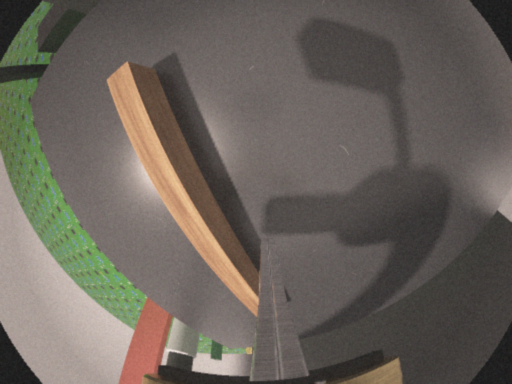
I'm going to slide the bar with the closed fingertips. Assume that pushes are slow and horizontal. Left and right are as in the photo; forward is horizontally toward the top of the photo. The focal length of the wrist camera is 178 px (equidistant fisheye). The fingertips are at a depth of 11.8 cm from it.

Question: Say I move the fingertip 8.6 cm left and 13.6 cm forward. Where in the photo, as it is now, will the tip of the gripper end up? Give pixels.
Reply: [121, 43]

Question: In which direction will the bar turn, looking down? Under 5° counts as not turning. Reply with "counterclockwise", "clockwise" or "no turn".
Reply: no turn

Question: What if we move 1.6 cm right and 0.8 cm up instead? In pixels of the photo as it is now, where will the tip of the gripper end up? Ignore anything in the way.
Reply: [292, 249]

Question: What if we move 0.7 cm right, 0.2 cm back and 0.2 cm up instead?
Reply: [277, 245]
